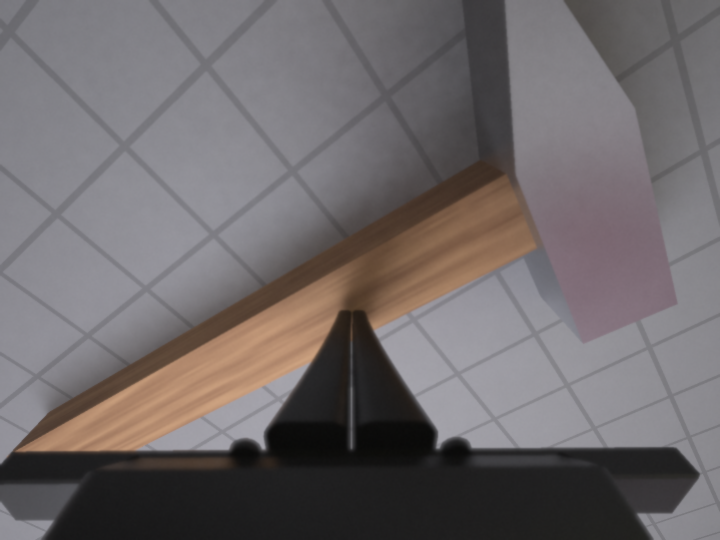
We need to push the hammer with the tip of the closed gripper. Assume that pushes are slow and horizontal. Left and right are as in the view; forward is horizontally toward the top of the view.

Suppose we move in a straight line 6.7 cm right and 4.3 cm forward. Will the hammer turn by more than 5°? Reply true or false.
false

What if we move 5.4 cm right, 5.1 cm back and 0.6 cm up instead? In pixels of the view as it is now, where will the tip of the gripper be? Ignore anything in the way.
(501, 442)

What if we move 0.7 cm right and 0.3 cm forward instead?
(376, 311)
